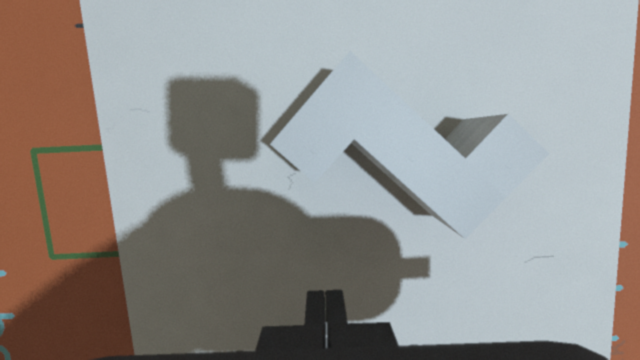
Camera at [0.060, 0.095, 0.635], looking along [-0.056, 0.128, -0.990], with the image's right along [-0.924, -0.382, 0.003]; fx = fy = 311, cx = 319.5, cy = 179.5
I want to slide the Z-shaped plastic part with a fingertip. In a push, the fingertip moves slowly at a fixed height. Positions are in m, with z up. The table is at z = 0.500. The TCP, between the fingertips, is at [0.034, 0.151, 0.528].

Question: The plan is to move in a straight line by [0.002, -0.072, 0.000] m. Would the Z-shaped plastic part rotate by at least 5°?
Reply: Yes

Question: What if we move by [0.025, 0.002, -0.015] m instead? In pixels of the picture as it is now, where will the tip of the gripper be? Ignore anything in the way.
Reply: [267, 267]

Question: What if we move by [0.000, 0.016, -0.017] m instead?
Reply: [309, 316]
